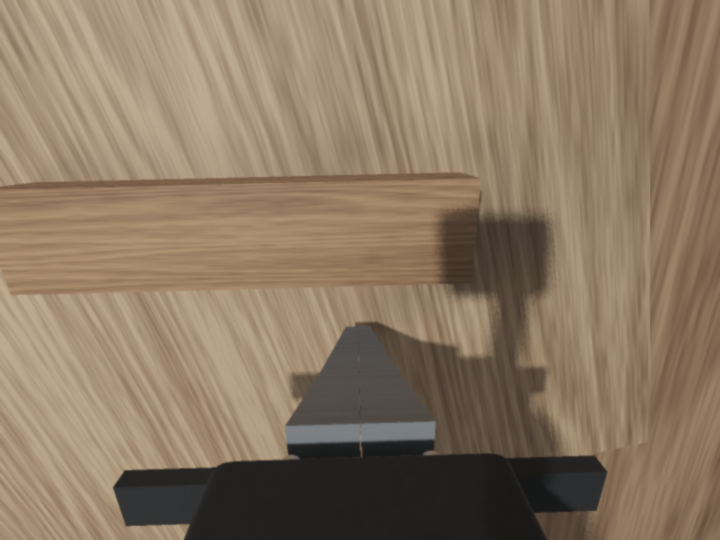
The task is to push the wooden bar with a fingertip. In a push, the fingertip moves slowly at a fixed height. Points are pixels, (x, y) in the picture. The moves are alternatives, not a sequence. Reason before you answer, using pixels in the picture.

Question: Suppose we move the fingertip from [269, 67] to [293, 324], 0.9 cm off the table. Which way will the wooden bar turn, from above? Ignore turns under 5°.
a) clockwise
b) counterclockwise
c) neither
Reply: Center of mass: [245, 231]
Looking along the push, its line passes 1.5 cm left of the center of mass.
Pushing on the left turns it clockwise.
Answer: a

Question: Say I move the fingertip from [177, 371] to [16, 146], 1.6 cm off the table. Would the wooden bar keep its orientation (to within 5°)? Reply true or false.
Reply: Center of mass: [245, 231]
Looking along the push, its line passes 5.9 cm left of the center of mass.
Pushing on the left turns it clockwise.
Answer: false

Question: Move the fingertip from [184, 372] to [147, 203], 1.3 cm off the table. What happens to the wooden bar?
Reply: Center of mass: [245, 231]
Looking along the push, its line passes 3.7 cm left of the center of mass.
Pushing on the left turns it clockwise.
Answer: It slides, and turns clockwise by about 25° (seen from above).
